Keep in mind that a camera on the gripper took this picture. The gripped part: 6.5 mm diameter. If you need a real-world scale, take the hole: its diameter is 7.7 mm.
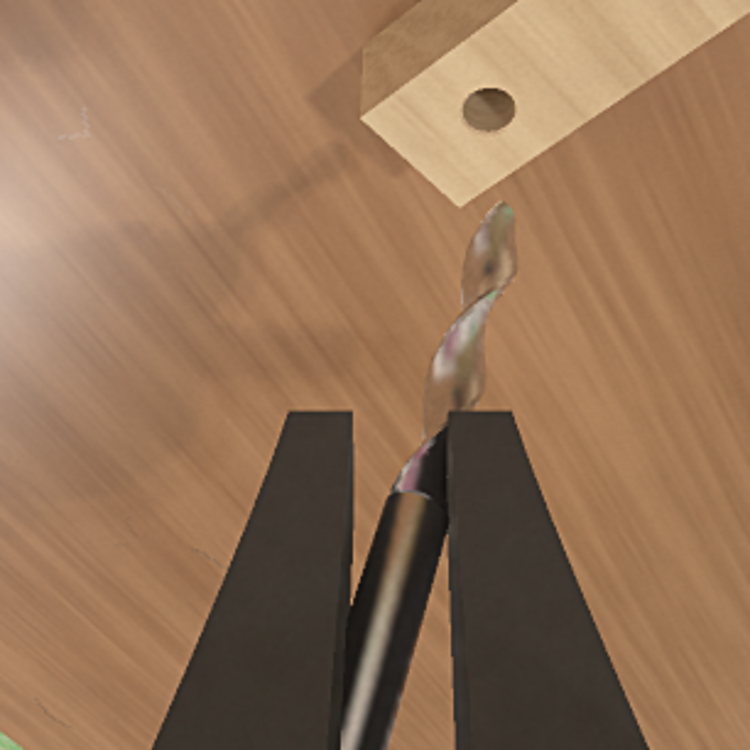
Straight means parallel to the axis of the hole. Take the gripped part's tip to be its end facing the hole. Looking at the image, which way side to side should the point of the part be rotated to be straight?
Left

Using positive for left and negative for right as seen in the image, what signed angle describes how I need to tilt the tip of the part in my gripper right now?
19°

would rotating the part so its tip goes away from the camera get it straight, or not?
yes

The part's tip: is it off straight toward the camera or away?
Toward, by 6°.
